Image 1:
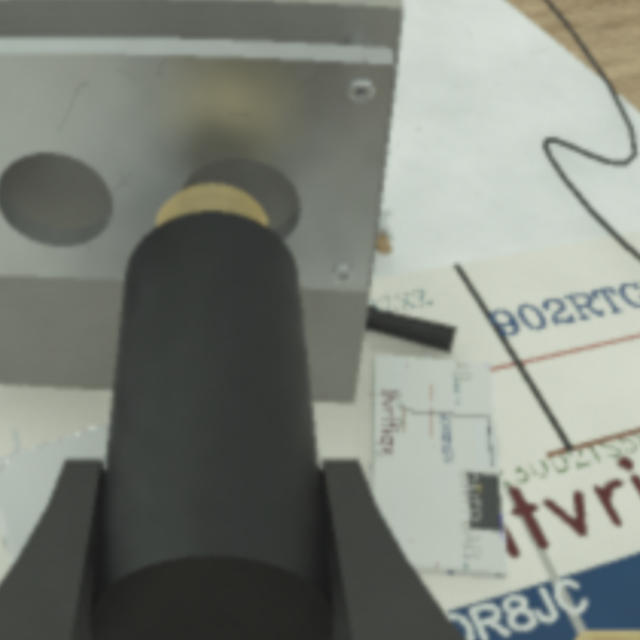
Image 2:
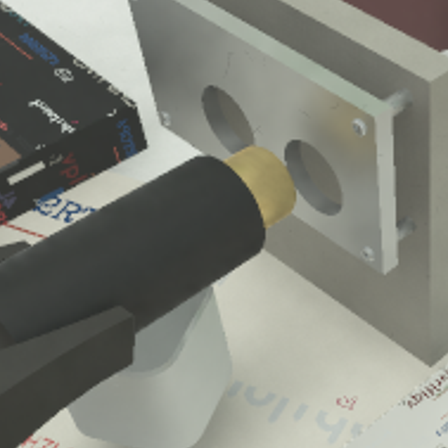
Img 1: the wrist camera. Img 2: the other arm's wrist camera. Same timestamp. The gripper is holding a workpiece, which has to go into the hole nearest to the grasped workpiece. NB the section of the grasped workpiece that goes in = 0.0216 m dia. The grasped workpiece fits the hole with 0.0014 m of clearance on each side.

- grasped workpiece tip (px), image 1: (211, 230)
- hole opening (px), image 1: (239, 207)
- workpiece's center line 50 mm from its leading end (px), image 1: (212, 413)
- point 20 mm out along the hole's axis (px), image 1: (233, 274)
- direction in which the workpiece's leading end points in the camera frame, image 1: [0.02, -0.65, 0.76]
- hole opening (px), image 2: (313, 178)
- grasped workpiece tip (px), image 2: (269, 180)
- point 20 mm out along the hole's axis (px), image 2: (260, 212)
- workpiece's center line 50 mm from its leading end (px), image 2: (129, 264)
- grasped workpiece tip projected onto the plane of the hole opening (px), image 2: (300, 160)
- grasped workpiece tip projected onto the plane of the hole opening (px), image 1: (216, 191)
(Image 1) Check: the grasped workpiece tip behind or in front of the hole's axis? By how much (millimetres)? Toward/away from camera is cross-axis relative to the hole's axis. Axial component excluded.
in front, 3 mm
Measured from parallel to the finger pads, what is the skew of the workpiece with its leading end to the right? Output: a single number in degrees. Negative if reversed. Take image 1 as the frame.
0
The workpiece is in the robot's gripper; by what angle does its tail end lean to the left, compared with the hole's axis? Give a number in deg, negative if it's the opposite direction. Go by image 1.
-4
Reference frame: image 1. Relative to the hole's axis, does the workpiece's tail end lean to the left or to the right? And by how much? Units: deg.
right, 4°
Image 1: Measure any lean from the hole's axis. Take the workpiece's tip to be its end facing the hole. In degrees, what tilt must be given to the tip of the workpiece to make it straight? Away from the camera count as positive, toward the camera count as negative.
-7°
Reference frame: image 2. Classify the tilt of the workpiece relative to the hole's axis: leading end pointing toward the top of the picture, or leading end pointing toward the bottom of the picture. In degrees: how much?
down, 1°
